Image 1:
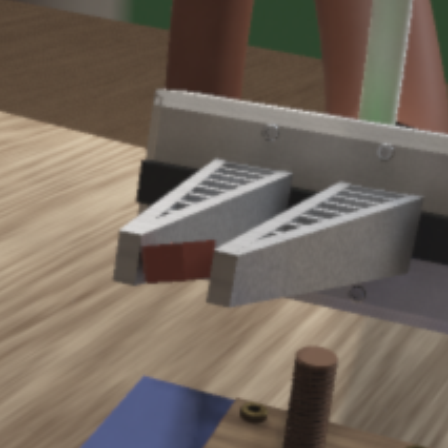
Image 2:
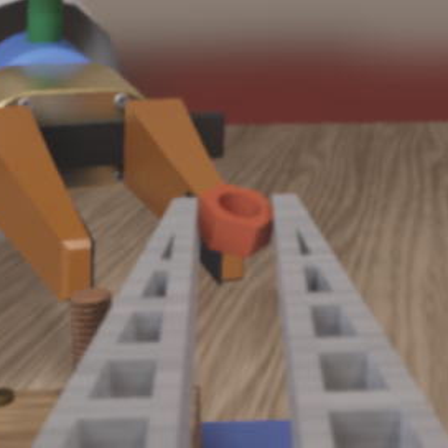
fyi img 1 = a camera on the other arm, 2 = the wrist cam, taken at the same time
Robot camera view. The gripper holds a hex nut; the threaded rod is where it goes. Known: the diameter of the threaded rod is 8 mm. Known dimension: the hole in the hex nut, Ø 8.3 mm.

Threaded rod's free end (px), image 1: x=317, y=355
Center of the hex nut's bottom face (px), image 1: x=180, y=280
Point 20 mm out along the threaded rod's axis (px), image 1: x=332, y=254
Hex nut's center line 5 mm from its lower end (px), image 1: x=178, y=252
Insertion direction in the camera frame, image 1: [-0.07, 0.89, 0.46]
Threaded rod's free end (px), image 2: x=90, y=293
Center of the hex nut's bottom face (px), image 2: x=230, y=235
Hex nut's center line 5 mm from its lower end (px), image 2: x=237, y=213
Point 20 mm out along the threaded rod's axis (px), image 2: x=85, y=187
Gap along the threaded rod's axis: 9.6 mm
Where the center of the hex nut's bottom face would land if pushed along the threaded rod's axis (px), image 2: x=232, y=286
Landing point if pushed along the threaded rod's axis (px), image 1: x=177, y=326
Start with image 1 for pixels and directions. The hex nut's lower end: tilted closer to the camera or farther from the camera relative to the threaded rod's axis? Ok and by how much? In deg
Closer, 22.3 deg
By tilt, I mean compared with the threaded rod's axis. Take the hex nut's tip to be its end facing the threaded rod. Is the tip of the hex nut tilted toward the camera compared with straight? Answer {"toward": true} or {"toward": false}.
{"toward": true}
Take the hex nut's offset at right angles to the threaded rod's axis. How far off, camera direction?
5.4 mm too far from the camera.
